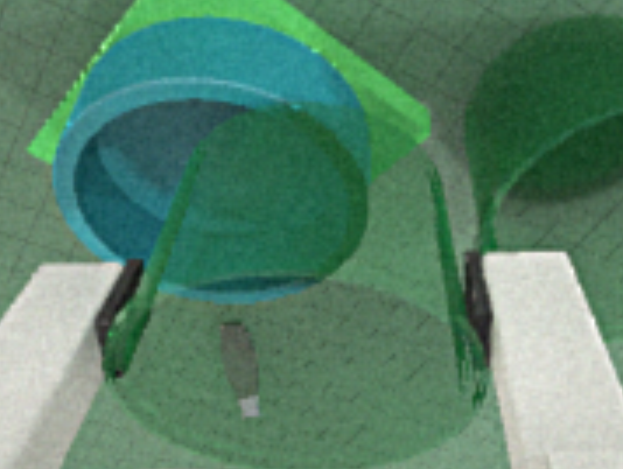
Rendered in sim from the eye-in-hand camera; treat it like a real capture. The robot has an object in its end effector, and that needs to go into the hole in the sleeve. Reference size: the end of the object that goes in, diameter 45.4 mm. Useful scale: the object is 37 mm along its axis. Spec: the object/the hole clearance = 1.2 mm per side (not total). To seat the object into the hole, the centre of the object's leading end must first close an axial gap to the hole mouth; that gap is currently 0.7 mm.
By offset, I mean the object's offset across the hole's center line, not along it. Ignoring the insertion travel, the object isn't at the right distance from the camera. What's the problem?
It's too close to the camera.
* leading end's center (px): (314, 204)
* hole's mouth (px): (214, 207)
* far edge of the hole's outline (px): (208, 291)
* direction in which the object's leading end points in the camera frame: [0.00, -0.73, 0.68]
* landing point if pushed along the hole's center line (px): (314, 201)
